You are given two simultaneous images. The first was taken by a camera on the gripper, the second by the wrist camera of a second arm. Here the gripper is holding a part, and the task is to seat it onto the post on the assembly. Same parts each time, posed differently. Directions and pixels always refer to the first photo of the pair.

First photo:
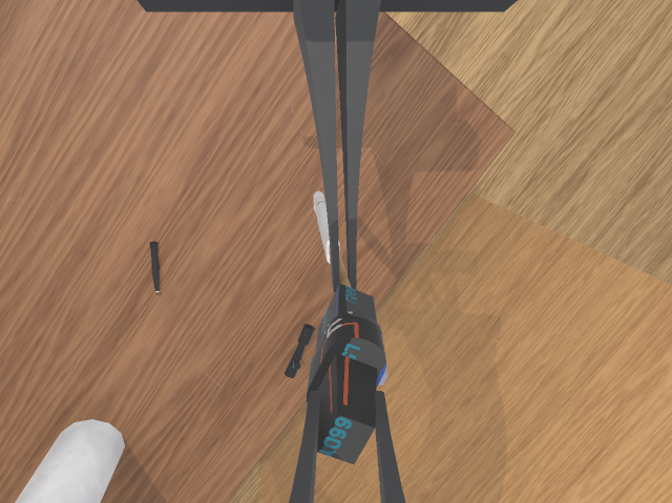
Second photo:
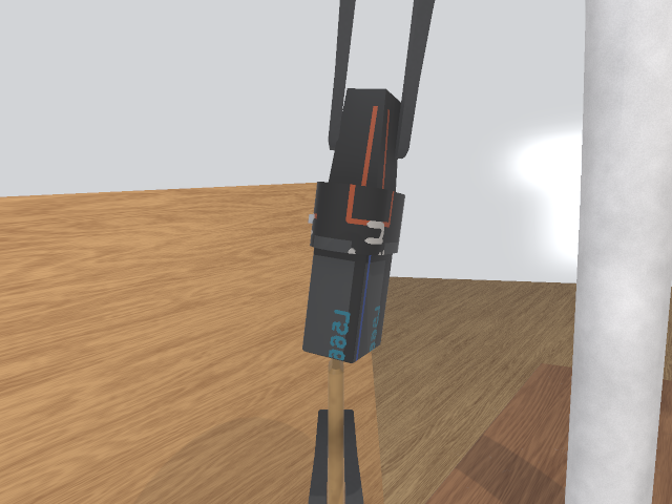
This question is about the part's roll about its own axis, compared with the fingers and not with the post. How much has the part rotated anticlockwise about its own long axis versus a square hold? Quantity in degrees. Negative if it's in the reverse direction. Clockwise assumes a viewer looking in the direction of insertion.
-24
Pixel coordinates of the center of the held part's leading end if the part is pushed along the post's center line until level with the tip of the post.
[344, 308]

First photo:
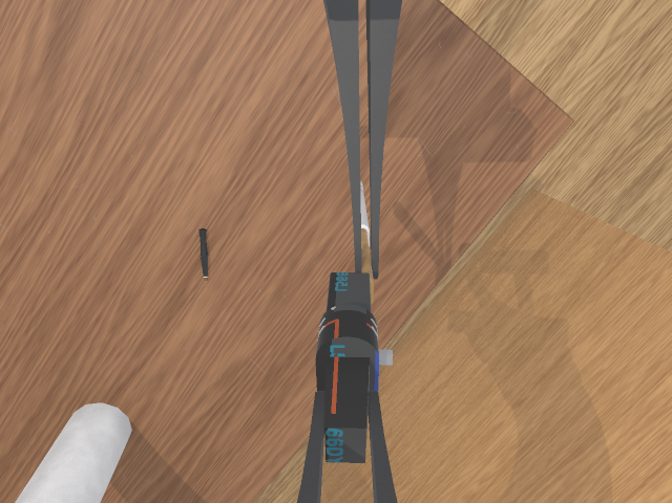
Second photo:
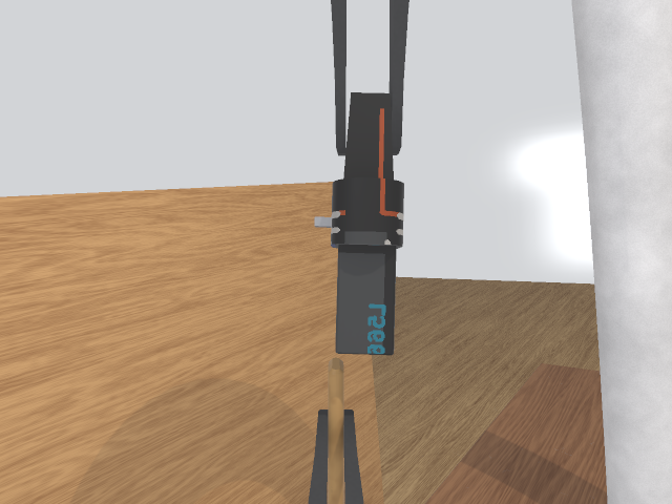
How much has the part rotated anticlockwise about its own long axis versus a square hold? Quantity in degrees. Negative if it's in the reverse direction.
0
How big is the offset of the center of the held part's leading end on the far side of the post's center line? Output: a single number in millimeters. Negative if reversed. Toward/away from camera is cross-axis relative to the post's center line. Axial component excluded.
-1
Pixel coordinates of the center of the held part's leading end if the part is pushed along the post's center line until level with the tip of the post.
[349, 291]

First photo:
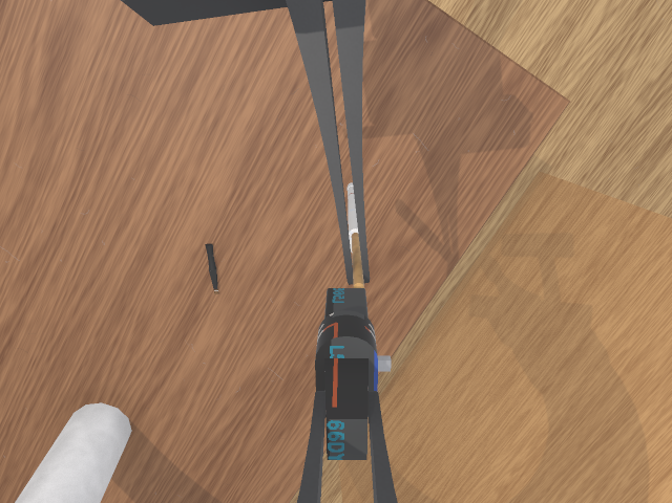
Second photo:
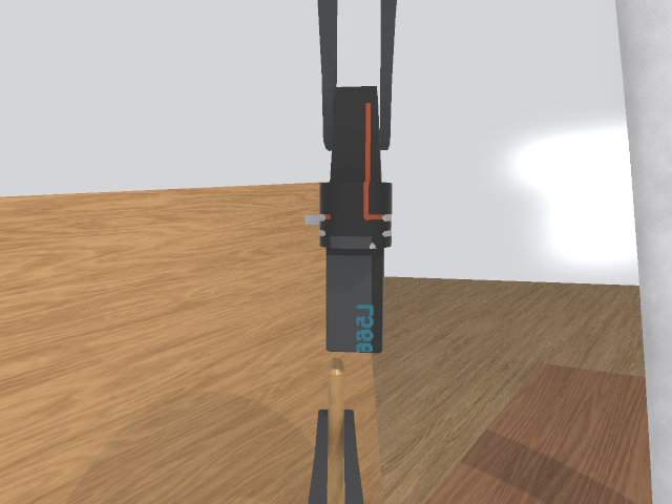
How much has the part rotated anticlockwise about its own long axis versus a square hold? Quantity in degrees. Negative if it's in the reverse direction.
0
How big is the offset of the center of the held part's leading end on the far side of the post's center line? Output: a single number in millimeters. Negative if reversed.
3
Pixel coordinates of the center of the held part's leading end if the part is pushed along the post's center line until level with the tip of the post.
[346, 307]

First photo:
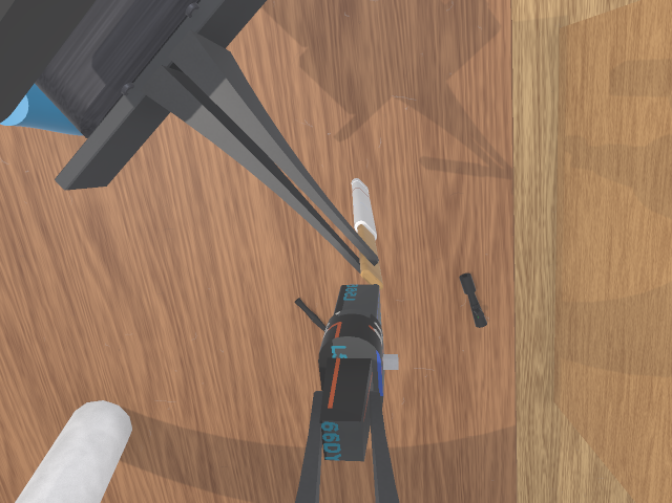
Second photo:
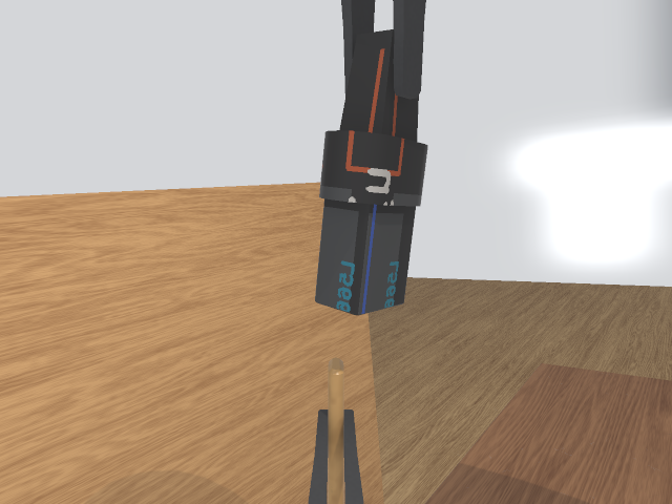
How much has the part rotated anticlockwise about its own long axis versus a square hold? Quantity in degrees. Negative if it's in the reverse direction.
4
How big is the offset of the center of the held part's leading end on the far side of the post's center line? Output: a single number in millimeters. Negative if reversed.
3
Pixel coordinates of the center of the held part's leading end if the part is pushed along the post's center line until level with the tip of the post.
[360, 291]

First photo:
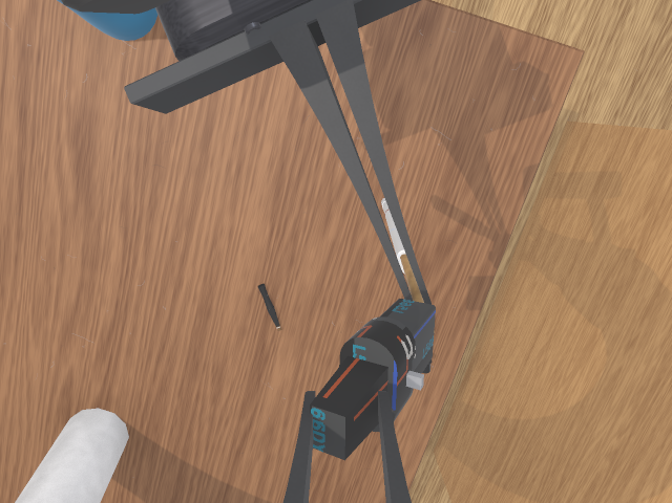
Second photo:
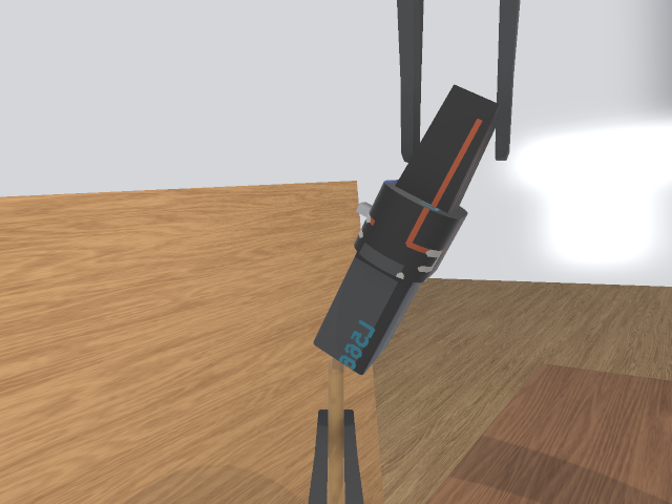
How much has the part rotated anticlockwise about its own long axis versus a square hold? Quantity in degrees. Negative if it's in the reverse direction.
-1
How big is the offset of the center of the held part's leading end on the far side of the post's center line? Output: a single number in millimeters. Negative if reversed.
-3
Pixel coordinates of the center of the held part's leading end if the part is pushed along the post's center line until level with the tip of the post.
[412, 320]

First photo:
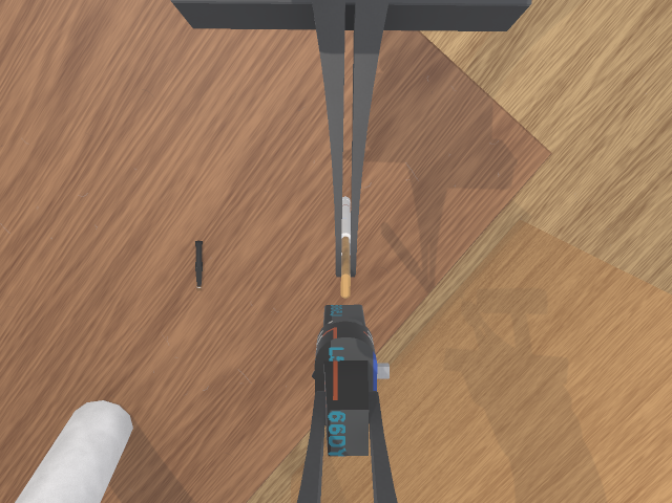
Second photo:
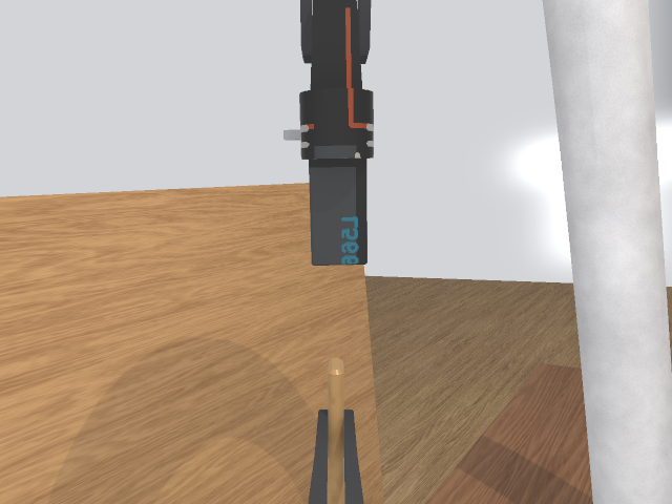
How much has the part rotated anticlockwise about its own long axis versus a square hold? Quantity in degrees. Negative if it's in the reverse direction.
0
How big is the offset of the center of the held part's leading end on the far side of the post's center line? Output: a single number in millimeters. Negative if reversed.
6
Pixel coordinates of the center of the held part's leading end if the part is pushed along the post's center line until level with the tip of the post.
[343, 302]
